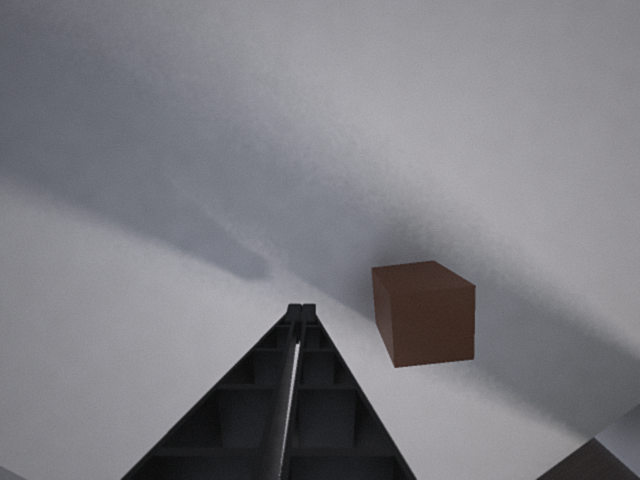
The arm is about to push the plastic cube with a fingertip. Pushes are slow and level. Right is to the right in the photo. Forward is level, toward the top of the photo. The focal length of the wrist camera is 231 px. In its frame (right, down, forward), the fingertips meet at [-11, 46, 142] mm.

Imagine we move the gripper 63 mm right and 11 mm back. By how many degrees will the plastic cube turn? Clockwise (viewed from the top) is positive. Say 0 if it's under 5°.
-20

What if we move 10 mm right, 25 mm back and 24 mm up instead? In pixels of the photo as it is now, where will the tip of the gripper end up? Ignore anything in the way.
[318, 379]

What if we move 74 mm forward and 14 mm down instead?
[301, 191]
